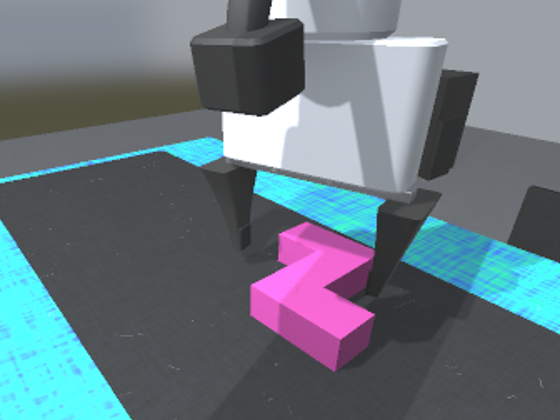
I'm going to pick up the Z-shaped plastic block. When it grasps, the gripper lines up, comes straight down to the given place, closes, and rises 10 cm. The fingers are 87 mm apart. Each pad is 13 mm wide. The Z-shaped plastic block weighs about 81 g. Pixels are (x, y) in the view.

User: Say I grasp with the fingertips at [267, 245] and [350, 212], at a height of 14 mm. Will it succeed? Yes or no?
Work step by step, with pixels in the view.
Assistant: Way in: clear.
The fingers overlap it by 7 mm from their tips.
They only catch its edge, so the first finger pushes it aside.
Answer: No
